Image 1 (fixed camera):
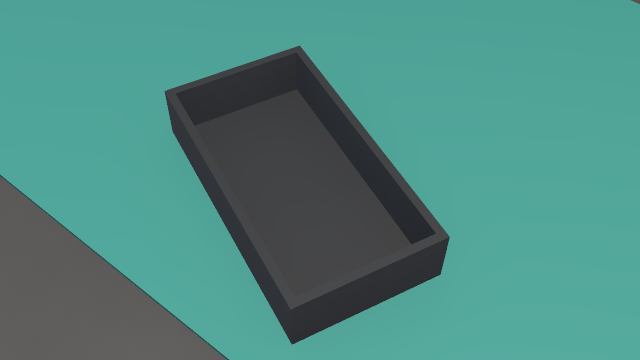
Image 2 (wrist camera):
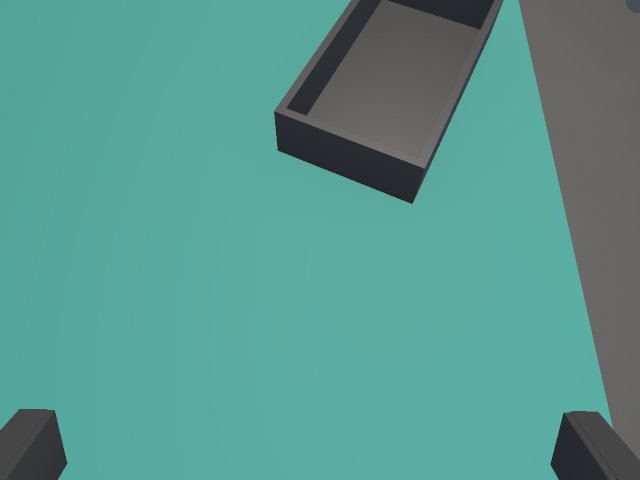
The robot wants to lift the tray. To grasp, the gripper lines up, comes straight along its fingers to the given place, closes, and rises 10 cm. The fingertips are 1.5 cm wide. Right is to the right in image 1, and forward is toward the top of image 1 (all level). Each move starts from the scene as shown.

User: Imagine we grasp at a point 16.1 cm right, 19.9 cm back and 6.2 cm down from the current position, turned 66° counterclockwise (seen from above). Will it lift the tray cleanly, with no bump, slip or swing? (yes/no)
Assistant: yes

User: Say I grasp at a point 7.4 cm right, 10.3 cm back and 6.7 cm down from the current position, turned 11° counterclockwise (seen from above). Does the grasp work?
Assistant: No.

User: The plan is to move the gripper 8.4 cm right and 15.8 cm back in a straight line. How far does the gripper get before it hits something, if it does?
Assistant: All the way

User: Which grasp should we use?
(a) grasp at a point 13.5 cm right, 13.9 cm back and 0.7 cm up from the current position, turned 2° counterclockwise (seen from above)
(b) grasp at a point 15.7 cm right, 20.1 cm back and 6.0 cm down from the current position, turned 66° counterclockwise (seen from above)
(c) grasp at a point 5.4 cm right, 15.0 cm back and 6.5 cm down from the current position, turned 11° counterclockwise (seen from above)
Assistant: (b)

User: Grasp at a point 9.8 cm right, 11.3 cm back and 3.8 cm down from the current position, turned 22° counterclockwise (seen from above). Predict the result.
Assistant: The fingers miss it, and close on air.

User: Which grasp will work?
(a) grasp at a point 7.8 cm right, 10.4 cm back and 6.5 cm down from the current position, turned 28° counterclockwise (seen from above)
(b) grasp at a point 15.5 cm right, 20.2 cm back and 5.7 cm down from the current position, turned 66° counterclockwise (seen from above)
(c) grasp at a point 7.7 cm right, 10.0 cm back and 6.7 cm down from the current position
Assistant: (b)

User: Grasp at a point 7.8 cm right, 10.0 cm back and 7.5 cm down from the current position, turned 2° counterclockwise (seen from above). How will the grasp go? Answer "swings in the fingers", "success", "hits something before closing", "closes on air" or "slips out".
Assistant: hits something before closing

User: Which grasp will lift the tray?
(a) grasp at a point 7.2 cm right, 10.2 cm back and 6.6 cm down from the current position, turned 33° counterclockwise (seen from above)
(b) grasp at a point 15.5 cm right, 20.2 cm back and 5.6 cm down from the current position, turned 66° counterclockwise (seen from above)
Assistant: (b)
